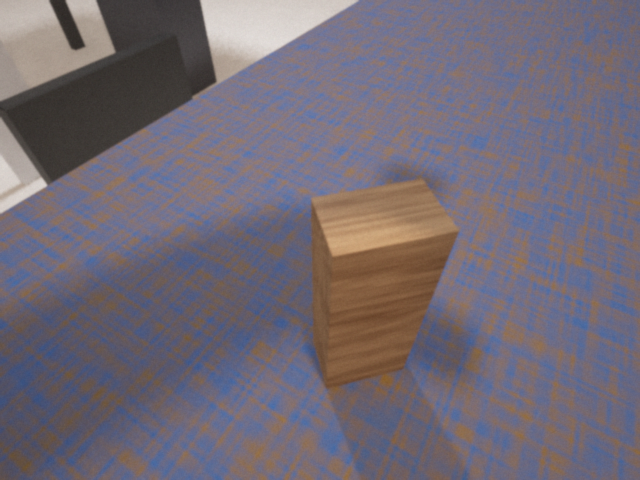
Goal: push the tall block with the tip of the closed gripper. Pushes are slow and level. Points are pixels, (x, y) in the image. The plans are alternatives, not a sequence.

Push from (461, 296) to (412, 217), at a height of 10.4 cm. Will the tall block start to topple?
Yes

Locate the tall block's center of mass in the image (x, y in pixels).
(366, 301)

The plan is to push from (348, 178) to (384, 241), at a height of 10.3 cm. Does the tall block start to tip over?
Yes.
